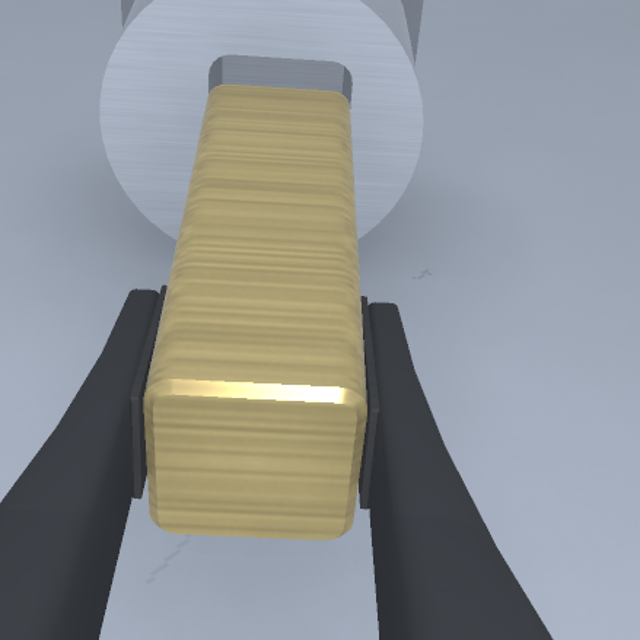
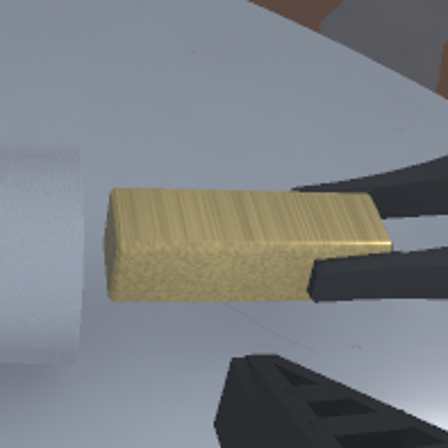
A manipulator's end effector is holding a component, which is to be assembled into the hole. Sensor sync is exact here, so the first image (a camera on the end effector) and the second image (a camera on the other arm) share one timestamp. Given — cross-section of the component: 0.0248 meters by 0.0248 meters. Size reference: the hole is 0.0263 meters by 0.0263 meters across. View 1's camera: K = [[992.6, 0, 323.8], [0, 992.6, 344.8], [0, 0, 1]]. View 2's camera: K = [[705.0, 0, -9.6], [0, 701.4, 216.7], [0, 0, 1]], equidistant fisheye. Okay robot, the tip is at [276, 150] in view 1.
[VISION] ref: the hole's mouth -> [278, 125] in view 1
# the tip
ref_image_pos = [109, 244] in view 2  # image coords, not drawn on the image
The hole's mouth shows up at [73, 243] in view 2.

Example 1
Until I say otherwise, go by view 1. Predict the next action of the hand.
It's lined up and straight, so slide it straight in.
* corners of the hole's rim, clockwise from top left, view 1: [208, 53], [354, 62], [342, 191], [208, 183]
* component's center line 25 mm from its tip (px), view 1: [271, 221]
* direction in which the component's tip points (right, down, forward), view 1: [0.00, -0.61, 0.79]
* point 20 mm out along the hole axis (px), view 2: [144, 244]
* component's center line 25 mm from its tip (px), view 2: [195, 245]
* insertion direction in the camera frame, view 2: [-1.00, -0.02, 0.04]
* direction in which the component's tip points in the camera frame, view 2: [-1.00, -0.02, 0.04]
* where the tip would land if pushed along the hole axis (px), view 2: [73, 243]
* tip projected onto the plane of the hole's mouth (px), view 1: [278, 125]
